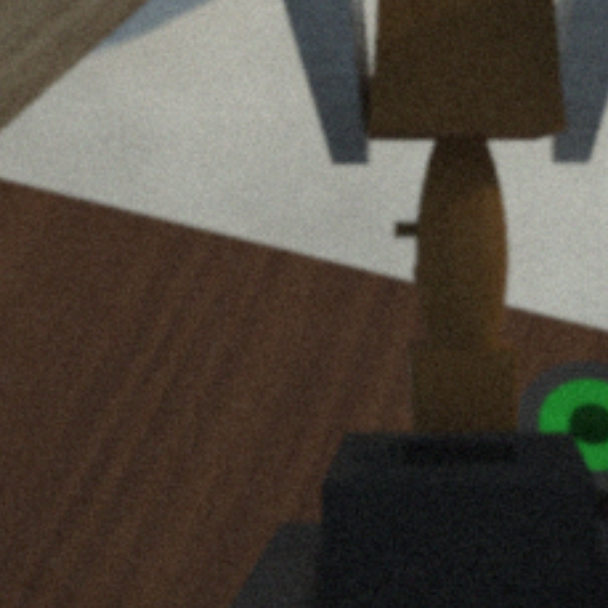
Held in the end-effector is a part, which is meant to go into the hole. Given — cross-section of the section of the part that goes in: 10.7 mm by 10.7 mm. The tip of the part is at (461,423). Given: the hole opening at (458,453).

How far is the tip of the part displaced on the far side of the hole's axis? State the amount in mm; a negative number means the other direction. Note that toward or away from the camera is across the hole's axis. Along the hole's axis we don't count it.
+2.1
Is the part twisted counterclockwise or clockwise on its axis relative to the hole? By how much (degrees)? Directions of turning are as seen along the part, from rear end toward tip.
counterclockwise, 4°
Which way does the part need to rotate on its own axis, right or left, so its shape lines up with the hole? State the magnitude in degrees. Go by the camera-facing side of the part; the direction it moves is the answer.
left, 4°
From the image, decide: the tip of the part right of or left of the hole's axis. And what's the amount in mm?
right, 0.3 mm
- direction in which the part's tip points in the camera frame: [0.01, 1.00, 0.08]
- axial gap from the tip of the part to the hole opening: 2.7 mm
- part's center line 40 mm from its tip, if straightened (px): (459,35)
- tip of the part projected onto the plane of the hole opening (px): (461,449)
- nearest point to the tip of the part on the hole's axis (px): (458,427)
